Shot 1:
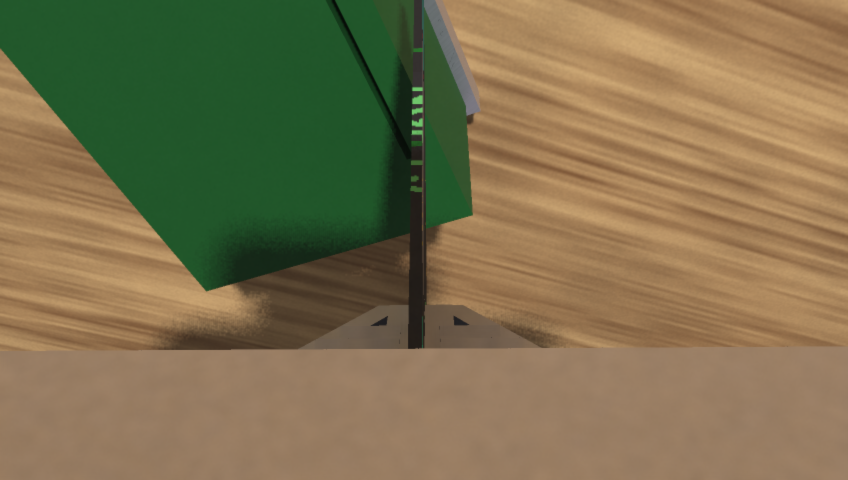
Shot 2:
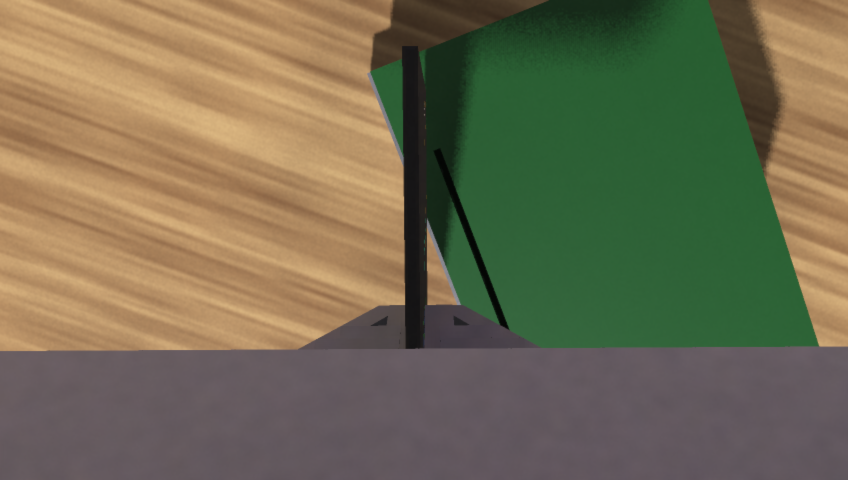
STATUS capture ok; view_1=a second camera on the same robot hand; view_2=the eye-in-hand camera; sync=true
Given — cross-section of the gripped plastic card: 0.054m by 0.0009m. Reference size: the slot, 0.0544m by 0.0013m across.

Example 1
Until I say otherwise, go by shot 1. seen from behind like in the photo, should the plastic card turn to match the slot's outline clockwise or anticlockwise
anticlockwise
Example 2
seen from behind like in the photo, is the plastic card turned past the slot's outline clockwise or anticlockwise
clockwise
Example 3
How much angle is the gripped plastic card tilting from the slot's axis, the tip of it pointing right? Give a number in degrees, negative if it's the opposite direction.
-0.1
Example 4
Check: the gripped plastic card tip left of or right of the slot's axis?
Right
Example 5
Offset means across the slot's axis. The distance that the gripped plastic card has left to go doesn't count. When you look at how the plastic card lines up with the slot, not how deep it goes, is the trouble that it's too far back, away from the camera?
Yes
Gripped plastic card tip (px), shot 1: (421, 89)
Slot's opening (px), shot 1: (342, 24)
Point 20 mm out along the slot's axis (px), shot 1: (331, 99)
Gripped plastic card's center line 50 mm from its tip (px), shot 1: (420, 346)
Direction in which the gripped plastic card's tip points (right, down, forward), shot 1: [0.00, -0.69, 0.73]
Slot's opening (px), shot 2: (492, 294)
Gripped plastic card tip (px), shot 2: (424, 253)
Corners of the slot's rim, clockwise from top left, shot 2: (435, 156), (442, 153), (545, 424), (539, 427)
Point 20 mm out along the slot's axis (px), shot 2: (502, 323)
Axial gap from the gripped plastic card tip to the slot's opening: 5.1 mm
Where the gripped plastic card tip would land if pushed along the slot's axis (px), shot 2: (424, 248)
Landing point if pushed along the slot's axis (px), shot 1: (421, 71)
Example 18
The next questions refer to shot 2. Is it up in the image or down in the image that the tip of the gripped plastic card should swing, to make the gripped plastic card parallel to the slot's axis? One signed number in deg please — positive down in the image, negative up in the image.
-0.1
